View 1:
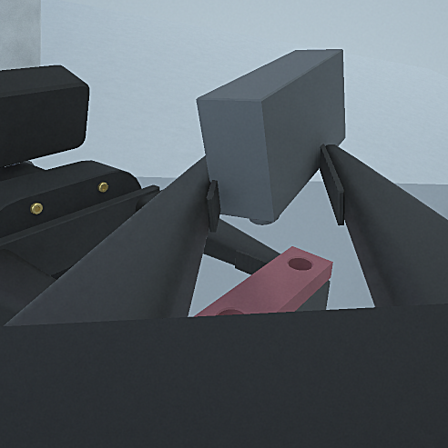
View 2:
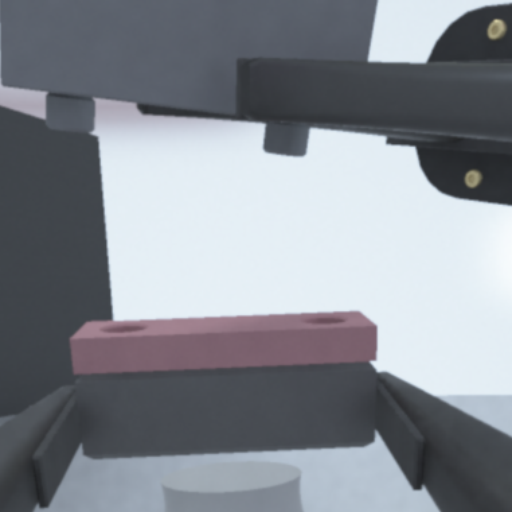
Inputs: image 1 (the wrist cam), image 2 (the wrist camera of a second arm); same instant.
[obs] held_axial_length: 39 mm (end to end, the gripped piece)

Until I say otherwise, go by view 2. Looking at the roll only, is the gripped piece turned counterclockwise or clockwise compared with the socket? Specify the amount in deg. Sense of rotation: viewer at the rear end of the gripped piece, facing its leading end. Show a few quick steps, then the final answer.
Across its leading end, its midline runs from (46, 127) to (304, 157)
Matched to the socket, that would run from (49, 127) to (308, 158)
So it's rolled about 9° counterclockwise
Answer: counterclockwise, 9 degrees

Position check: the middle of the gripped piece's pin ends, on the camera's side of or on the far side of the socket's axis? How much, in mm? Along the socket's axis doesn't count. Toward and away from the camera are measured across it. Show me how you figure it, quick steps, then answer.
View 2: leading end at (180, 143), socket at (224, 323)
View 1: leading end at (291, 187), socket at (269, 287)
Let g be the gap along the axis, d the offset away from view 2's camera, and s the offset to the right in view 2
s ≈ -6.8 mm
In view 2 it looks 35.0 mm out along the axis: 0.98 g + 0.18 d = 35.0
In view 1 it looks 4.3 mm across the axis (right is positive): 0.87 d - 0.5 s = 4.3
Solving: g = 35.5 mm, d = 1.0 mm
Answer: far side, 1.0 mm

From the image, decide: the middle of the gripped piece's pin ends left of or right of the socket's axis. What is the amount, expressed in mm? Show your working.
Leading end at (180, 143), socket at (224, 323)
Gap along the axis ≈ 35.4 mm
Pushed straight in, it lands at (191, 324)
Its miss has a component of 32.7 px left
Scale that way ≈ 4.8 px/mm
Offset = 32.7 / 4.8 = 6.8 mm
Answer: left, 6.8 mm

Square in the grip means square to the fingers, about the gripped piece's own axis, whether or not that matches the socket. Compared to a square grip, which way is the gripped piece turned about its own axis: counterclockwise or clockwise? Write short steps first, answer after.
Across its leading end, its midline runs from (46, 127) to (304, 157)
Square in the fingers, that would run from (57, 132) to (279, 151)
So it's rolled about 26° clockwise
Answer: clockwise

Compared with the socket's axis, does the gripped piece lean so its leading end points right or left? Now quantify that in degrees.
left, 8 degrees

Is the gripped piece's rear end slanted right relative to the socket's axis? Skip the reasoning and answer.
yes

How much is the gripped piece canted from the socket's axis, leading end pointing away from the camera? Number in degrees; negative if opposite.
+7

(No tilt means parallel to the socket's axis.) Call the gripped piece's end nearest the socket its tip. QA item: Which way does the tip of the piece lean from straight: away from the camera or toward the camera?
The tip leans 7° away from the camera.
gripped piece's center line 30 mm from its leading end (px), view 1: (284, 98)
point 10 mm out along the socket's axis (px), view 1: (271, 262)
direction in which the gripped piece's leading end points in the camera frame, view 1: [0.09, 0.90, 0.42]
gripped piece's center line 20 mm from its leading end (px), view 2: (189, 25)
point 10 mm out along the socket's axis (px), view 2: (222, 275)
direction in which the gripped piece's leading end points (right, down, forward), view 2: [-0.11, 0.91, 0.39]
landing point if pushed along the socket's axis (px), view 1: (282, 279)
